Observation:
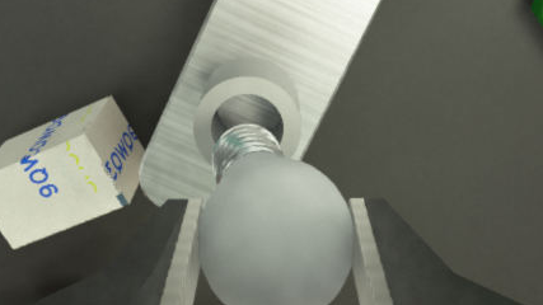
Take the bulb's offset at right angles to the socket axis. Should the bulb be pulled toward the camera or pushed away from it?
pulled
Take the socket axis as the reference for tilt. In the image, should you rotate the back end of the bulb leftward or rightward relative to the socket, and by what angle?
Leftward, 12.1°
